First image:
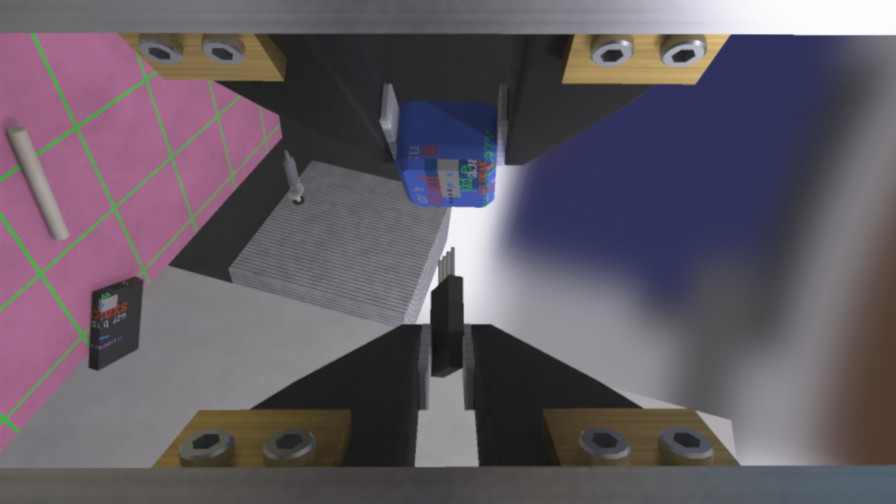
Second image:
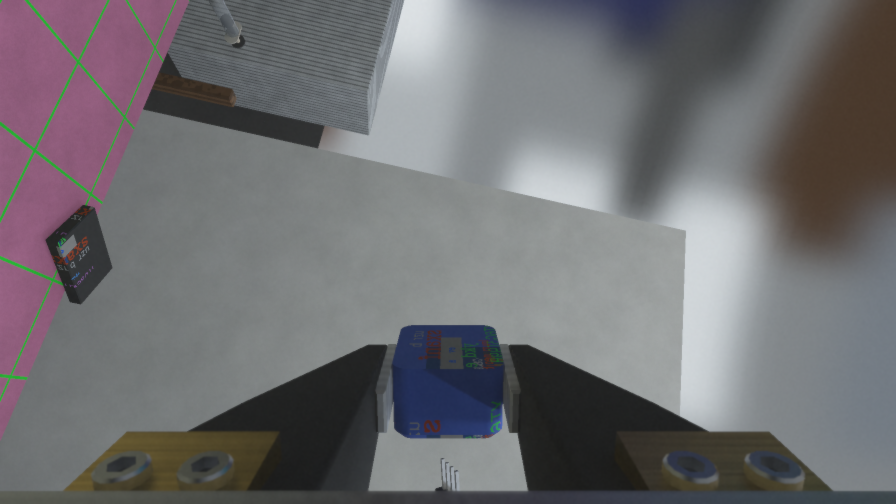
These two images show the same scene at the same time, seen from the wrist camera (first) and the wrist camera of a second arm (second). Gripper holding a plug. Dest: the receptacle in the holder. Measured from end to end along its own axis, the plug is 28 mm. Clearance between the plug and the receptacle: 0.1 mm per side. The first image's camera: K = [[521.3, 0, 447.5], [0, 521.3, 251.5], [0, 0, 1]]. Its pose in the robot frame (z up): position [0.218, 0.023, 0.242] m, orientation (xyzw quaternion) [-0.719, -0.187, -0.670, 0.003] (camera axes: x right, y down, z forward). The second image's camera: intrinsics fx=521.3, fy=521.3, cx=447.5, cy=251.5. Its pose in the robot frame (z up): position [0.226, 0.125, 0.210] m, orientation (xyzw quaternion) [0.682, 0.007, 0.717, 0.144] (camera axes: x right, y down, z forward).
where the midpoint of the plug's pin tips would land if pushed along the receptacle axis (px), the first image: [449, 194]
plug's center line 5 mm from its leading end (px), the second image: [450, 485]
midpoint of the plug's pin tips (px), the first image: [446, 253]
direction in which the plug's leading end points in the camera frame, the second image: [-0.06, -1.00, -0.04]
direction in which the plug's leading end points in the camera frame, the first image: [0.00, -0.91, 0.42]
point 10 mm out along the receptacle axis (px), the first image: [448, 235]
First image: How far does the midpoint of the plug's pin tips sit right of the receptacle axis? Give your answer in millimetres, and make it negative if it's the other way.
-0.2
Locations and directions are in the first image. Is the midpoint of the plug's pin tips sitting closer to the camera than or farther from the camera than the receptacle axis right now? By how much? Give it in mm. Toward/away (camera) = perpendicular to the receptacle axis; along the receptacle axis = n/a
1.4 mm closer
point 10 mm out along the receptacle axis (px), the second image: [449, 442]
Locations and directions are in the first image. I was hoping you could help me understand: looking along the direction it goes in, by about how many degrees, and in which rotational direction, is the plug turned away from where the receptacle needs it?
26° clockwise
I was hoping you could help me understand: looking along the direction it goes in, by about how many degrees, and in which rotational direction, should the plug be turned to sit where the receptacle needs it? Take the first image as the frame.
26° counterclockwise
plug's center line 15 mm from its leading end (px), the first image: [446, 315]
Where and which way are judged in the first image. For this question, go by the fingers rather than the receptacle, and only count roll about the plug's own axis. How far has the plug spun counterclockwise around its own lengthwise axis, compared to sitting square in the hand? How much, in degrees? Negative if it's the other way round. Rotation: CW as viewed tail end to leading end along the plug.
-22
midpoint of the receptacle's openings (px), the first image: [450, 196]
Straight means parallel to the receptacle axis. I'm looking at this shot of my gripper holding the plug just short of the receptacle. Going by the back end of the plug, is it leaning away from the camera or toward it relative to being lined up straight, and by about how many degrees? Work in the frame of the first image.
Toward the camera, 9°
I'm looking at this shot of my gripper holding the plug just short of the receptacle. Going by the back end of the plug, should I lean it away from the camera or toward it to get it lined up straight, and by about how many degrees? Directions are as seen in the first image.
Away from the camera, 9°
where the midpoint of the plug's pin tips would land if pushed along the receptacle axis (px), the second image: [449, 406]
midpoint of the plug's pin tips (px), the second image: [449, 464]
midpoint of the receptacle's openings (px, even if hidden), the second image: [449, 403]
